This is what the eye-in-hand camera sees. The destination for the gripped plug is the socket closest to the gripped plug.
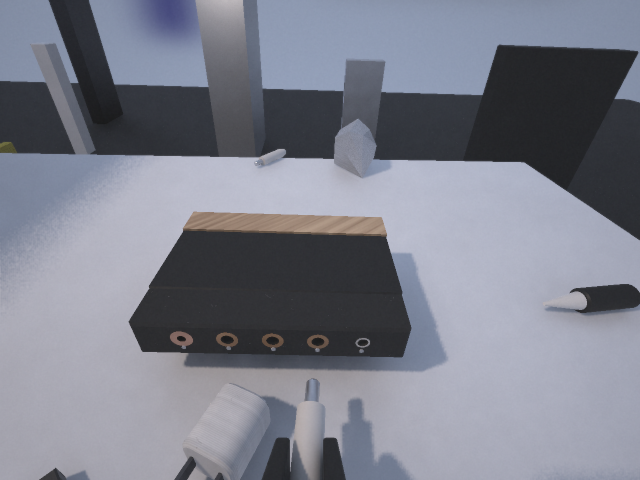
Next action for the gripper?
Swing the gripped plug's back end 3° right, pivoting on its tip. Move the gripped plug 2 mm right and 3 mm towards the camera. Then push it straight in.
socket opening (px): (317, 341)
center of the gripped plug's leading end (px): (313, 381)
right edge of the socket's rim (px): (324, 341)
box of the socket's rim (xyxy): [311, 337, 324, 345]
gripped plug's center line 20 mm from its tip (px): (309, 434)
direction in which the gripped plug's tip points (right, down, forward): [0.05, -0.56, 0.83]
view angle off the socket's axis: 53°
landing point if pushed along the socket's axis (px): (313, 345)
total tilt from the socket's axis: 3°
